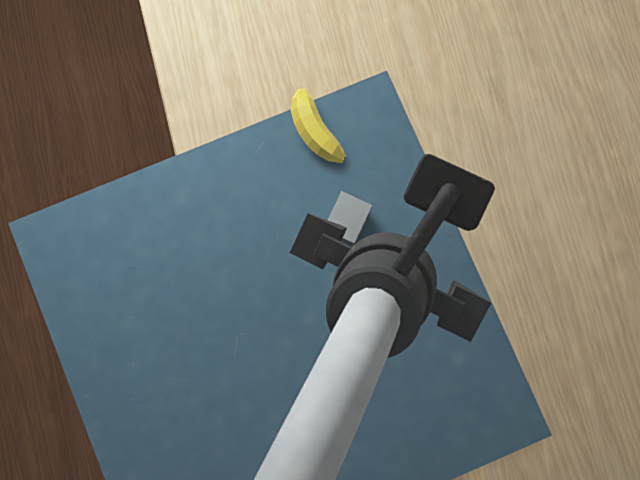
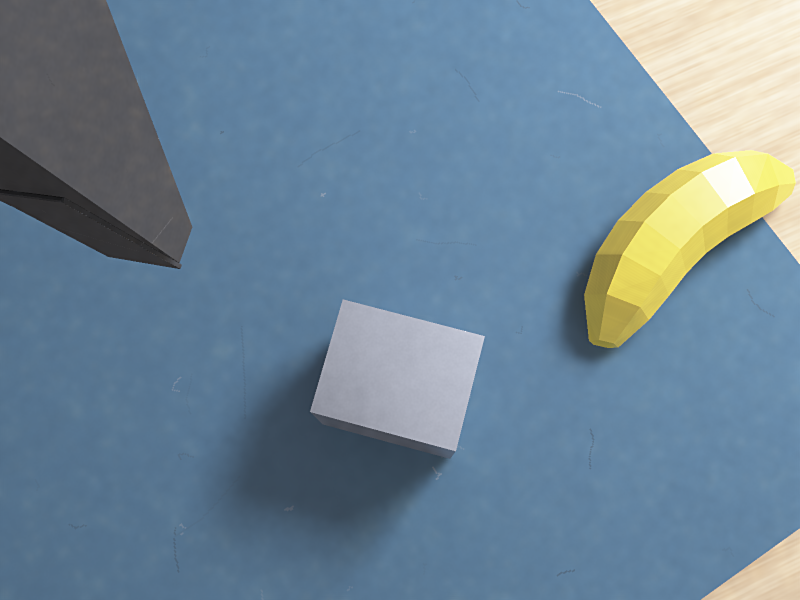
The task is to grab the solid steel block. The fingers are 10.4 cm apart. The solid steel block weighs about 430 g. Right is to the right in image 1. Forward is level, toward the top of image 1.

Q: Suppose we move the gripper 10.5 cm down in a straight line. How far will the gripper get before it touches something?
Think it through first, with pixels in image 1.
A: Path of the gripper's tip: (396, 261) to (387, 277)
Height above the table: 15.1 cm to 4.5 cm
Nothing is in the way.
Answer: All the way
